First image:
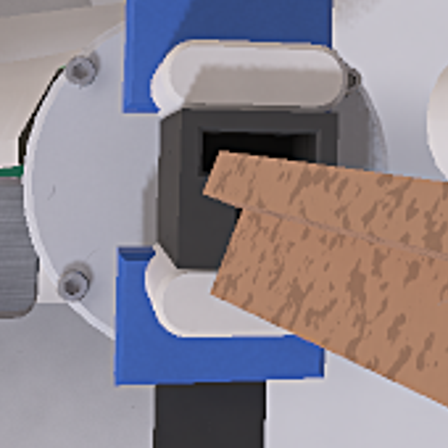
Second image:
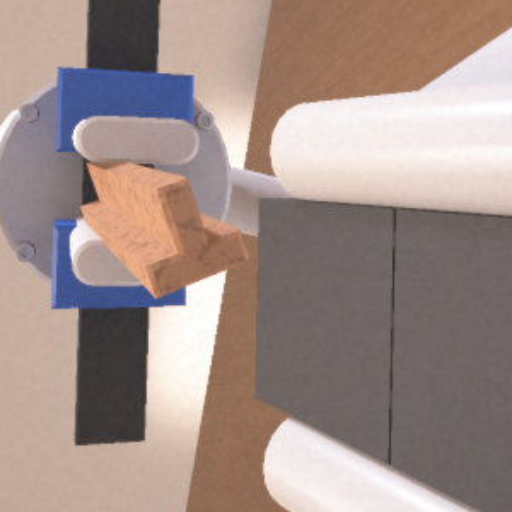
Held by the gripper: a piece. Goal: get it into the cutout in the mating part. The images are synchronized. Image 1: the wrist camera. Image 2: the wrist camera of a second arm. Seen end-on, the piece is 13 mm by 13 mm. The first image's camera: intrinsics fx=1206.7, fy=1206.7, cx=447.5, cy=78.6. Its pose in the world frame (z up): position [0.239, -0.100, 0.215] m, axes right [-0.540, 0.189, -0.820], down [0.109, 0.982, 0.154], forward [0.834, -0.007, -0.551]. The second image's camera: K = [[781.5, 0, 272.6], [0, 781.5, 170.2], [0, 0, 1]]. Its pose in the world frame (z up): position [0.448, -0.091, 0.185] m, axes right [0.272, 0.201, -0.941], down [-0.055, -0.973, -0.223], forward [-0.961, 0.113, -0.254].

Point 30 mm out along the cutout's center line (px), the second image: [201, 259]
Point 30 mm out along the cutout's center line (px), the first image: [300, 197]

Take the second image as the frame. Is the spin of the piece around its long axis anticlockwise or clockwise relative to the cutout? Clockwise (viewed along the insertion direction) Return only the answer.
Clockwise
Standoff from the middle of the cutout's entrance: 25.5 mm
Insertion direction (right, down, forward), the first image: [-0.28, 0.06, 0.96]
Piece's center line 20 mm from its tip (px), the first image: [332, 261]
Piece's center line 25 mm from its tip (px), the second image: [152, 212]

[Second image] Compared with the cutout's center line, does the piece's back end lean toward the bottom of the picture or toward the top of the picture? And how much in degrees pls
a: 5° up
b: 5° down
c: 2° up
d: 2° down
a

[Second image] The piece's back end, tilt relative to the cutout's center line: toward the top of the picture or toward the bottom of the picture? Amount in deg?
5° up
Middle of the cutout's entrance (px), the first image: [259, 188]

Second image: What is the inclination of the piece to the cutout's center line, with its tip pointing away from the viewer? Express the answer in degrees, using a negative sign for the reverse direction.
-12

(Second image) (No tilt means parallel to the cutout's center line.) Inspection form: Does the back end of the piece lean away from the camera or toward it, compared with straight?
The back end leans 12° away from the camera.

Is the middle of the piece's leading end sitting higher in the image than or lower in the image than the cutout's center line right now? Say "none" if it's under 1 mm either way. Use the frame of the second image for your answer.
Higher

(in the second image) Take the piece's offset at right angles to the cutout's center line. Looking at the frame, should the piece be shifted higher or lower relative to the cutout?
Lower
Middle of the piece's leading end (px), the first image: [251, 236]
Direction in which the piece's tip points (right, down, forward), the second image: [0.33, 0.05, -0.94]
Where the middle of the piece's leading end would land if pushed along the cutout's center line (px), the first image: [224, 222]
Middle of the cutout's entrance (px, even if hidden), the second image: [336, 291]
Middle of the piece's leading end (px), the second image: [189, 232]

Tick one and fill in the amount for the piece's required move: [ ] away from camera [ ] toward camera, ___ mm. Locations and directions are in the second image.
Away from camera, 4.8 mm

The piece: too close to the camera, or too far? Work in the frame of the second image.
Too close
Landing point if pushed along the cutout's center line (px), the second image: [304, 253]
